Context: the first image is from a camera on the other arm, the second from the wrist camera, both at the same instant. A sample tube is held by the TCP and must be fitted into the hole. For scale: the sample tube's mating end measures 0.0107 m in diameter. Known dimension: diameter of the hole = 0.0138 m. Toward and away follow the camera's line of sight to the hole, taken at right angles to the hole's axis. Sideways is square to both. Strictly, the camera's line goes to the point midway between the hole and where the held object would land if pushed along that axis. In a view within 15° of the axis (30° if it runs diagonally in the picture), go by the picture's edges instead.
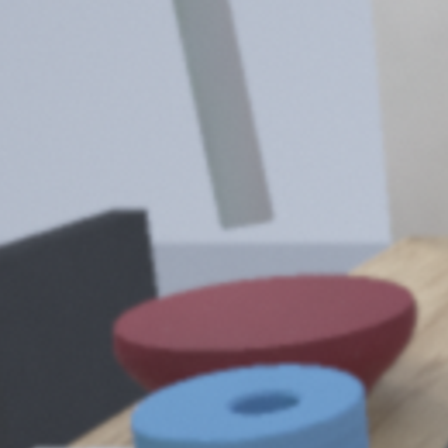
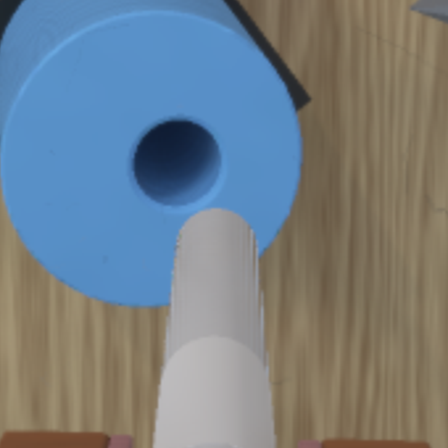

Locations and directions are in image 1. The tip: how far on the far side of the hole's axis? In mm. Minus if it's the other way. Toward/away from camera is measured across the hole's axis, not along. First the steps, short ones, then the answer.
Image 1: tip at [248, 226], hole at [265, 401]
Image 2: tip at [216, 247], hole at [178, 165]
Let g be the gap along the axis, d the offset away from image 1's camera, and s the offset to the right in image 1
s ≈ 0.6 mm
In image 1 it looks 35.2 mm out along the axis: 0.95 g + 0.31 d = 35.2
In image 2 it looks 11.5 mm out along the axis: 0.34 g - 0.93 d - 0.09 s = 11.5
Solving: g = 36.7 mm, d = 1.0 mm
Answer: 1.0
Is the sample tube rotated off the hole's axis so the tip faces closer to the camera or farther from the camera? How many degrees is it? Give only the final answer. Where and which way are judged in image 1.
closer, 10°
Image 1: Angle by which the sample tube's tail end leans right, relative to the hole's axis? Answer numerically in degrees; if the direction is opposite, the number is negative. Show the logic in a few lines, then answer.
Tip at [248, 226]
30 mm back along its center line: [217, 76]
If it were straight, that would be at [231, 74]
The difference has a component of 14.8 px left
At about 5.32 px/mm, that's 14.8 / 5.32 = 2.8 mm
Its tail end leans asin(2.8 / 30) = 5° that way, so its tip points right
Answer: -5
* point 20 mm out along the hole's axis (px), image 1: [254, 308]
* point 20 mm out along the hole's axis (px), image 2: [197, 211]
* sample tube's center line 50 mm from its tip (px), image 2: [215, 386]
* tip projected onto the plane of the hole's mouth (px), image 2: [178, 157]
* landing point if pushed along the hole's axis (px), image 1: [267, 399]
